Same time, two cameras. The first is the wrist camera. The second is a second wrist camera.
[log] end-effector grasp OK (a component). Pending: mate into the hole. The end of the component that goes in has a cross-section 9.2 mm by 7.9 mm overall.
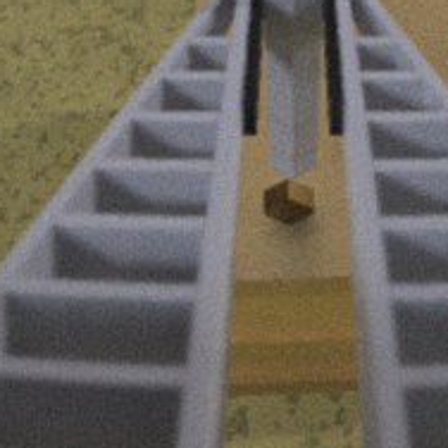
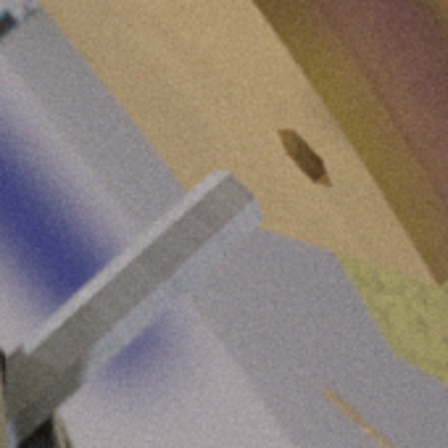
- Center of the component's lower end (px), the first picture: (293, 156)
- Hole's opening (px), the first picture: (289, 201)
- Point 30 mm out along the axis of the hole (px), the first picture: (286, 86)
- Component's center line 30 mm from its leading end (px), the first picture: (293, 45)
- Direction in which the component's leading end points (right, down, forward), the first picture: [0.00, 0.67, 0.74]
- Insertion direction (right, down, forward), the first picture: [0.01, 0.75, 0.66]
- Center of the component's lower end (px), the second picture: (238, 195)
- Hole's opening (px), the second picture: (304, 157)
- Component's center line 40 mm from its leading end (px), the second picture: (10, 401)
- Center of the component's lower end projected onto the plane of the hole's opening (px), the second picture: (291, 150)
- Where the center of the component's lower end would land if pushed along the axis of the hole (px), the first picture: (293, 189)

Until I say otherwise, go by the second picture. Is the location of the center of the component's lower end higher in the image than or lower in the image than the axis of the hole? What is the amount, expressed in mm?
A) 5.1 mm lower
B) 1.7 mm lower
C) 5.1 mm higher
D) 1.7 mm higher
D

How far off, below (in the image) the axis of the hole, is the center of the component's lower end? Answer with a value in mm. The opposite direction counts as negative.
-1.7

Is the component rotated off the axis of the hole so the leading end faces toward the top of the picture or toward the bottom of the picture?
Up

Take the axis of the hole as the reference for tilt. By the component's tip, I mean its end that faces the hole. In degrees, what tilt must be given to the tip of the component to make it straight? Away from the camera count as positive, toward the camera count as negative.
-6.4°

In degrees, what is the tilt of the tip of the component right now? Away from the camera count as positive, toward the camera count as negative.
+6.4°

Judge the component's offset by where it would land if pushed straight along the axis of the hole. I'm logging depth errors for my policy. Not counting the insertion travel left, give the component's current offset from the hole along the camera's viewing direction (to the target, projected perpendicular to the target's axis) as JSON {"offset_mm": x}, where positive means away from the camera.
{"offset_mm": 2.2}

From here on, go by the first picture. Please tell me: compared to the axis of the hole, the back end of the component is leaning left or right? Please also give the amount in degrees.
Right, 0.3°
